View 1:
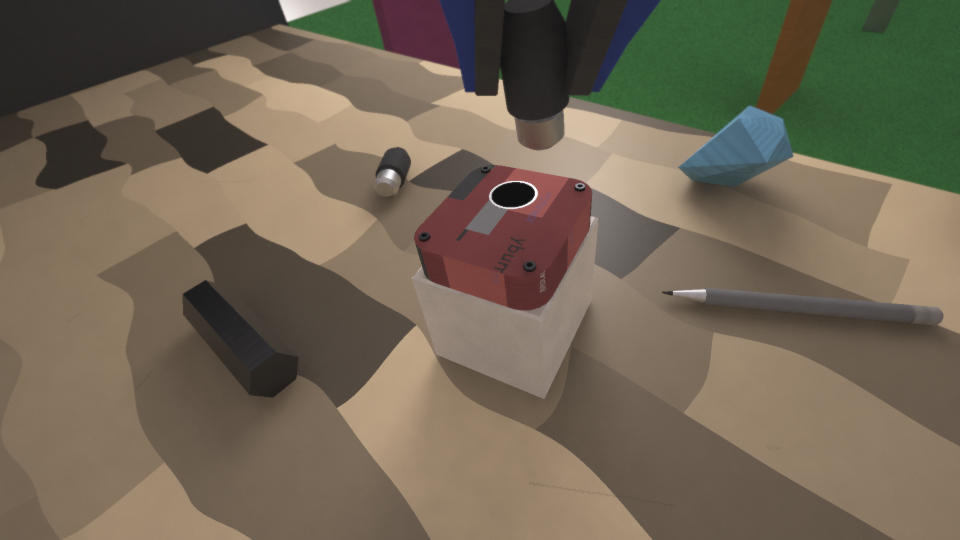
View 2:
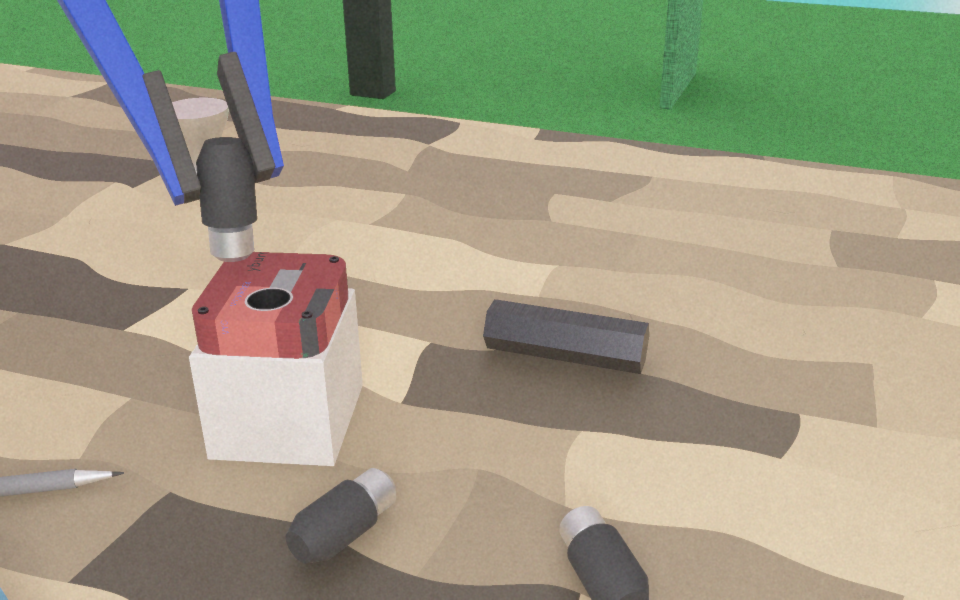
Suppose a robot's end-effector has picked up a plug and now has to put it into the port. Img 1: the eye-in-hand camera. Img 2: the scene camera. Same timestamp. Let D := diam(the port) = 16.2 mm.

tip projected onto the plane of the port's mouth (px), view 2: (240, 305)

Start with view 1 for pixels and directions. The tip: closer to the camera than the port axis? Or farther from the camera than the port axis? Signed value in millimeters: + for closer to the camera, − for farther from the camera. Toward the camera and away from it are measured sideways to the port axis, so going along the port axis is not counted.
-1

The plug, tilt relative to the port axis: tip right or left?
right

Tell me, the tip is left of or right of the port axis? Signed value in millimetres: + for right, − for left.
11

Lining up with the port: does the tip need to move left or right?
left
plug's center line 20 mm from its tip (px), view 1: (535, 84)
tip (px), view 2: (232, 256)
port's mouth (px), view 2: (268, 299)
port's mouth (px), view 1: (513, 194)

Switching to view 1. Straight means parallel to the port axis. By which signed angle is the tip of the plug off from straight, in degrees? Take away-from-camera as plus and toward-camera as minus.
+7°

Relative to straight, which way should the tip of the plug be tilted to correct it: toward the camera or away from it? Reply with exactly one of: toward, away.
toward
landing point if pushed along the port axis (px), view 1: (542, 190)
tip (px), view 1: (541, 140)
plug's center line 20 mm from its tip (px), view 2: (228, 204)
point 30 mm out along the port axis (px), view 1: (506, 117)
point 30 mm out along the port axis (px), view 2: (259, 227)

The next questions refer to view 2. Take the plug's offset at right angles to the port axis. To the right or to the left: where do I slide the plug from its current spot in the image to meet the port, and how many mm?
To the right, 11 mm

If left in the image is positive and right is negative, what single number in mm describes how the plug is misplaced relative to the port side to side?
+11 mm

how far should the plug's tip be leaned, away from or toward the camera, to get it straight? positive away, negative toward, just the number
+7°
